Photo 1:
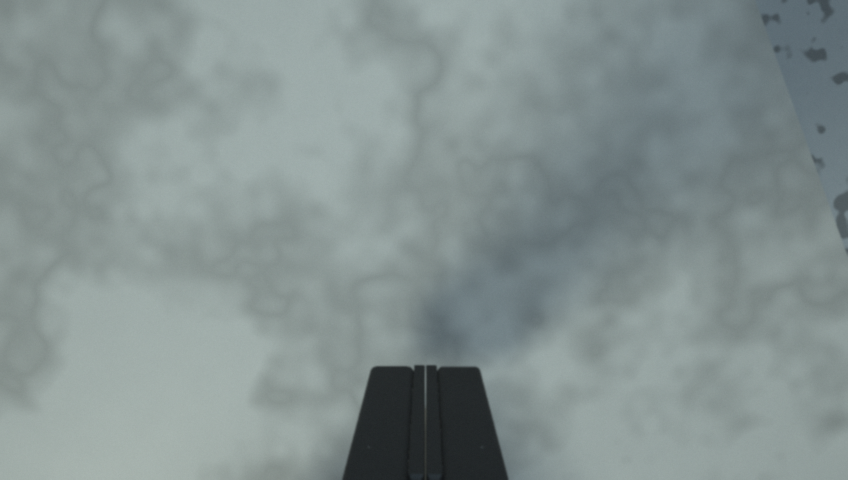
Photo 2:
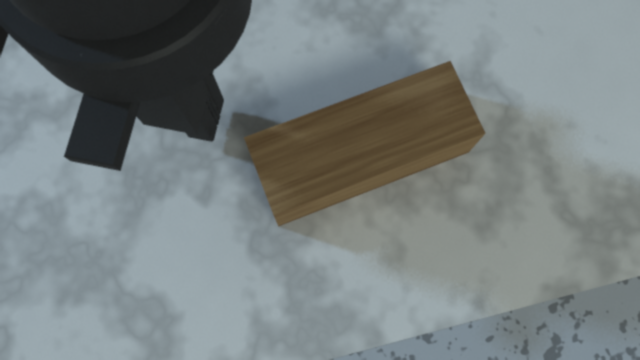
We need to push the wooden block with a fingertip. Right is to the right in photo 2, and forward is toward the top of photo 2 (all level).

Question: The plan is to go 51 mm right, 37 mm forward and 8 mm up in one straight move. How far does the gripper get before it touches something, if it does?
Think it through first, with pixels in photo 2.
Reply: Path of the gripper's tip: [206, 118] to [311, 41]
Height above the table: 12 mm to 19 mm
Nothing is in the way.
Answer: All the way
